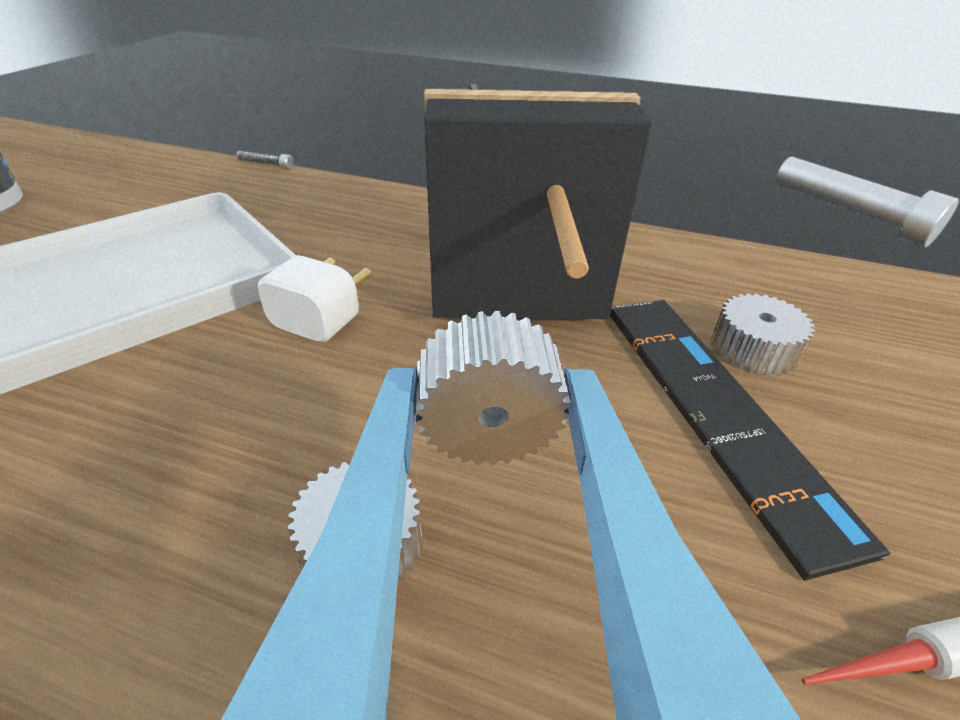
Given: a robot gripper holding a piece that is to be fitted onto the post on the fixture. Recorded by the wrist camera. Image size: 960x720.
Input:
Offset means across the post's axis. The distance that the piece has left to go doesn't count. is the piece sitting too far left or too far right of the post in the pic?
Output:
too far left
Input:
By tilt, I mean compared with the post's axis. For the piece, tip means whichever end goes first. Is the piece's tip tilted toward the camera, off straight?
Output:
Yes.
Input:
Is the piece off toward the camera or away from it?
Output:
away
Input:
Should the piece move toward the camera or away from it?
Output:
toward
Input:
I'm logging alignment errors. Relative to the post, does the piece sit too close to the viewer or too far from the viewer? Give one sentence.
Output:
It sits too far from the viewer.
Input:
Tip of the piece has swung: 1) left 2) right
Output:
1
